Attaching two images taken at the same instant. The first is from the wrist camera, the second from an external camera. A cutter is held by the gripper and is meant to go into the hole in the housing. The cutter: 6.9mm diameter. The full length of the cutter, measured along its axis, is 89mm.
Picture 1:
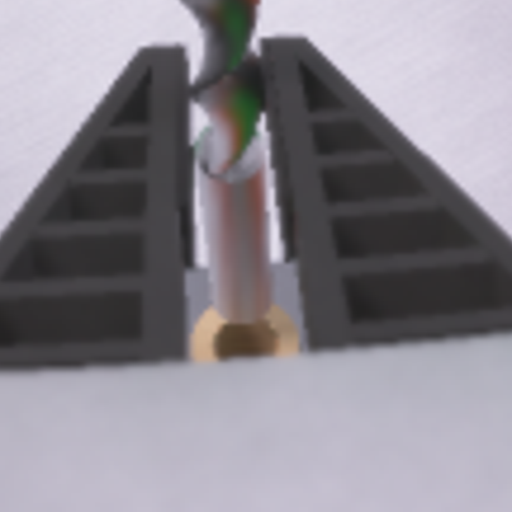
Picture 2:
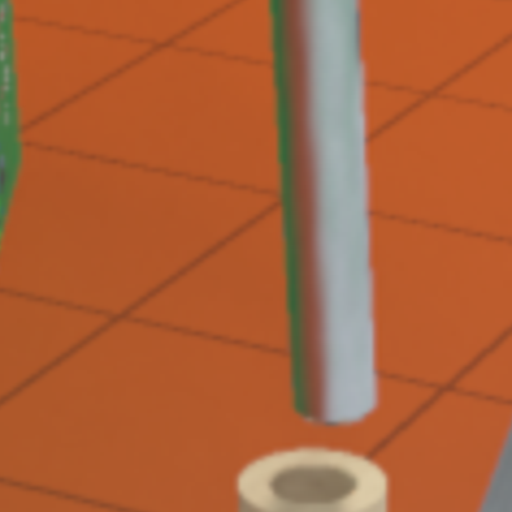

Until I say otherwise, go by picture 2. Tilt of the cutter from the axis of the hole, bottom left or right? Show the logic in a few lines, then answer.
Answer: Bottom at (334, 411)
30 mm back along its center line: (316, 59)
If it were straight, that would be at (333, 62)
The difference has a component of 16.6 px left
At about 12.88 px/mm, that's 16.6 / 12.88 = 1.3 mm
Its tail end leans asin(1.3 / 30) = 2° that way, so its bottom points right
So: right
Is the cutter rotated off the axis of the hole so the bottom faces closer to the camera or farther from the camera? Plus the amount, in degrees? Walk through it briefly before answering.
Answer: If it were straight, the cutter would be seen about 64° from end-on
It's seen about 66° from end-on
Its tail end leans 66 - 64 = 2° farther from the camera, so its bottom points closer to the camera
So: 2 deg closer
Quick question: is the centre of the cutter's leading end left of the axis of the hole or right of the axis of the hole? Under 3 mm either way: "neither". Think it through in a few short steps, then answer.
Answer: Bottom at (334, 411), hole at (312, 483)
Gap along the axis ≈ 7.5 mm
Pushed straight in, it lands at (334, 491)
Its miss has a component of 22.0 px right
Scale that way ≈ 11.82 px/mm
Offset = 22.0 / 11.82 = 1.9 mm
So: neither
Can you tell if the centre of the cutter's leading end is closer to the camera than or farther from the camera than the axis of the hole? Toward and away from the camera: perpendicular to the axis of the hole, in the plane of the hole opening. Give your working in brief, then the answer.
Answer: Picture 2: bottom at (334, 411), hole at (312, 483)
Picture 1: bottom at (242, 299), hole at (245, 344)
Let g be the gap along the axis, d the offset away from picture 2's camera, and s the offset to the right in picture 2
s ≈ 1.9 mm
In picture 2 it looks 6.0 mm out along the axis: 0.89 g + 0.46 d = 6.0
In picture 1 it looks 0.2 mm across the axis (right is positive): -0.79 d - 0.61 s = 0.2
Solving: g = 7.6 mm, d = -1.7 mm
So: closer
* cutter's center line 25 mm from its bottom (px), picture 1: (235, 211)
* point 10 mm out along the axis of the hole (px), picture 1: (242, 310)
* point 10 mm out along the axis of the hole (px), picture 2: (311, 375)
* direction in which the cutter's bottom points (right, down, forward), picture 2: [0.02, 0.84, 0.54]
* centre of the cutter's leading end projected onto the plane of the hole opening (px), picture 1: (244, 325)
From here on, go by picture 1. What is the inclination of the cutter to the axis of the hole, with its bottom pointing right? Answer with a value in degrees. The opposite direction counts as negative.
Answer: 0
